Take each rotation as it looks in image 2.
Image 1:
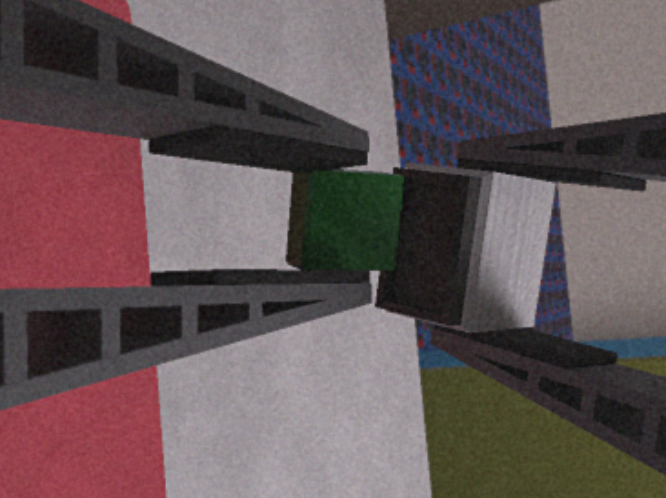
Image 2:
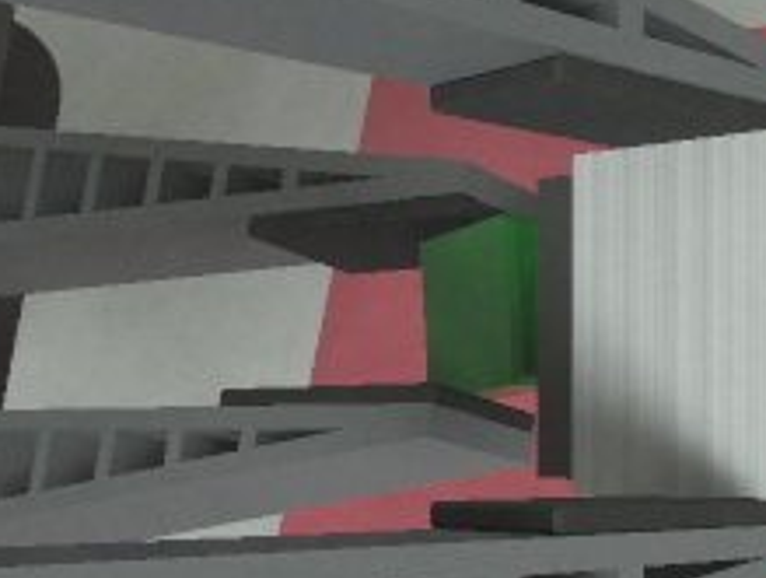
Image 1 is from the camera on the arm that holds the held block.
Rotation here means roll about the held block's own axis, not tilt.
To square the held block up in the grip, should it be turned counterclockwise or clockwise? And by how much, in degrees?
clockwise, 12°
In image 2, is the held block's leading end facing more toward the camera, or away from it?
toward
